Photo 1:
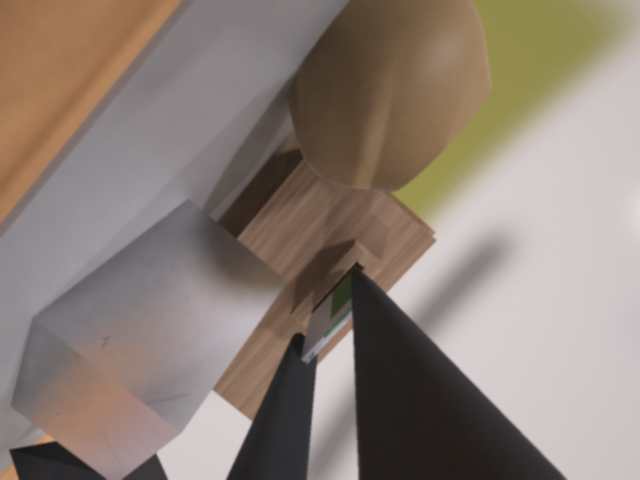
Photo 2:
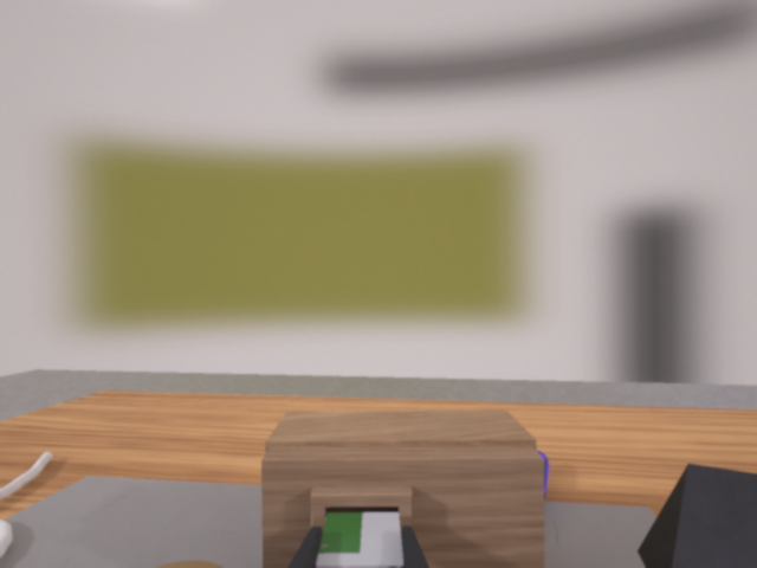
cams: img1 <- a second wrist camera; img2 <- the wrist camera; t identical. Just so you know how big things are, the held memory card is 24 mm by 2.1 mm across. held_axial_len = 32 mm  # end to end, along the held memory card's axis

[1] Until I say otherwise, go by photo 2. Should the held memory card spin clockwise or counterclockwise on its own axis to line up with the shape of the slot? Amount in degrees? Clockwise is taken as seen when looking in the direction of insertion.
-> 0.0°
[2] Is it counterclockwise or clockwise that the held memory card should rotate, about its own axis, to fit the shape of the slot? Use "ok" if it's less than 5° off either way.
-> ok
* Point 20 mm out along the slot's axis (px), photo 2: [359, 542]
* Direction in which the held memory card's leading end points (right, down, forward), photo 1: [0.06, -0.21, 0.98]
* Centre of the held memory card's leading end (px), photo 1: [334, 294]
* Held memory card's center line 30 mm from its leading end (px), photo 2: [360, 564]
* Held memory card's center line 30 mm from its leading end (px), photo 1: [332, 328]
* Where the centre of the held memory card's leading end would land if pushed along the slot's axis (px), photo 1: [334, 292]
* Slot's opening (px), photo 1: [335, 291]
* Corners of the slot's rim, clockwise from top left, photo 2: [324, 508], [398, 507], [398, 517], [324, 518]
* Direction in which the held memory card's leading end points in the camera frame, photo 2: [0.01, -0.01, 1.00]
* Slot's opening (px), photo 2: [361, 512]
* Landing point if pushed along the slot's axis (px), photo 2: [363, 512]
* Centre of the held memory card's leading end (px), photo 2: [363, 515]
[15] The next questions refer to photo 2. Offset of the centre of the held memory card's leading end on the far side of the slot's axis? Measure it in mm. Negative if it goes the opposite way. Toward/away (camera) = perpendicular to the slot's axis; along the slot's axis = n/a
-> 0
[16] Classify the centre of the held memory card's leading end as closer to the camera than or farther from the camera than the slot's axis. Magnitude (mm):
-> 0 mm
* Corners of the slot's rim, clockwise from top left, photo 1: [356, 261], [363, 267], [315, 319], [308, 313]
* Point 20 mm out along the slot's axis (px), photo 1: [334, 311]
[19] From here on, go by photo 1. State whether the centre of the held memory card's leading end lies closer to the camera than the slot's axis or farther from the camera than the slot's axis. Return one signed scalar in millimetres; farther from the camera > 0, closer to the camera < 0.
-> 0
